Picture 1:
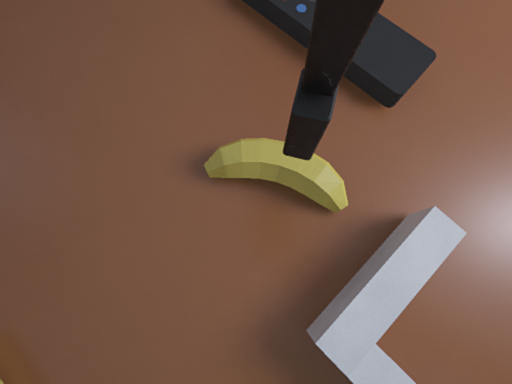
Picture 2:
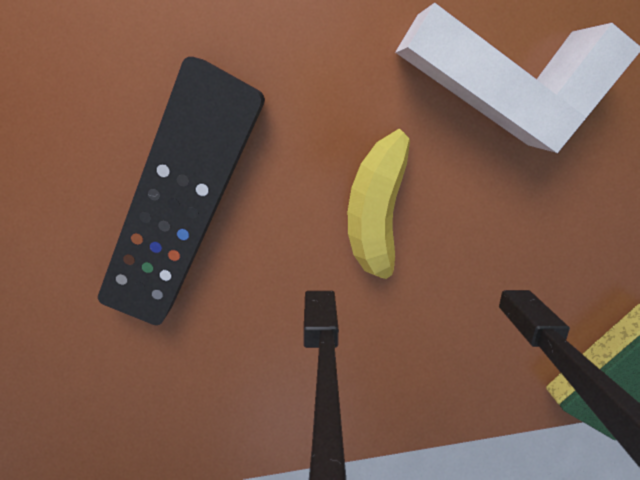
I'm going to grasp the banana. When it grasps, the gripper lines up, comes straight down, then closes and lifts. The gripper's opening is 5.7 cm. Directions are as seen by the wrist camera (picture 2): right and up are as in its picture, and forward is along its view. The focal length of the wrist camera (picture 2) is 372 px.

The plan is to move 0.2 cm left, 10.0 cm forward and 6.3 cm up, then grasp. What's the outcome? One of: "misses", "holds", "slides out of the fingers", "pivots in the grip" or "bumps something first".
holds
